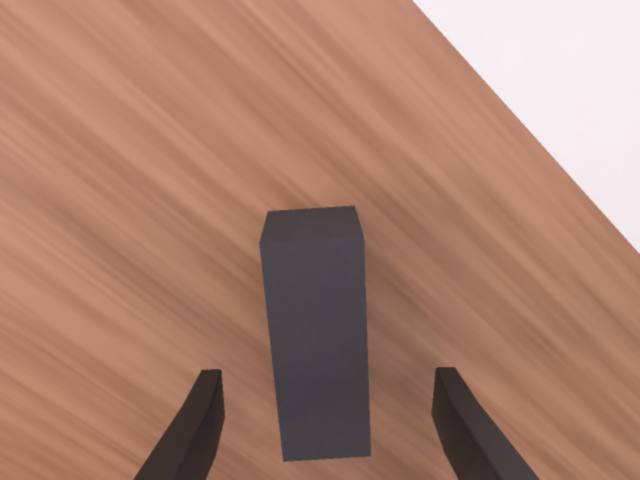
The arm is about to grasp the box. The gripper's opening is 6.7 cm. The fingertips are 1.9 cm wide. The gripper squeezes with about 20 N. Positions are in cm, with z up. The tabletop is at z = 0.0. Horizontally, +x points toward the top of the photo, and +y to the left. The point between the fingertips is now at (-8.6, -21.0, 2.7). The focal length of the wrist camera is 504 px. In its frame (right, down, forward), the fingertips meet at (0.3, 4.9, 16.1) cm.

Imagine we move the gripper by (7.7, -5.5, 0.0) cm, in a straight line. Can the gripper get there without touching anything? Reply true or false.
false
